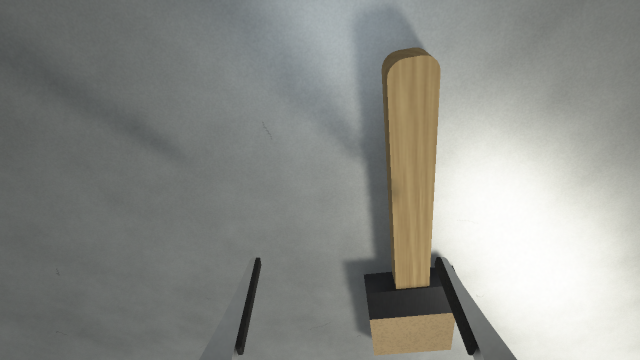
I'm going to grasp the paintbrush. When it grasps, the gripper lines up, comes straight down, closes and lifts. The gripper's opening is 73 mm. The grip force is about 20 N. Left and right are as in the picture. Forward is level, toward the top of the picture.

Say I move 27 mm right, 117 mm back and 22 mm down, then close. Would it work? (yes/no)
no

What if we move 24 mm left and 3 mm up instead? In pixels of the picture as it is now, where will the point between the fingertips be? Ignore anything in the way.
(288, 265)
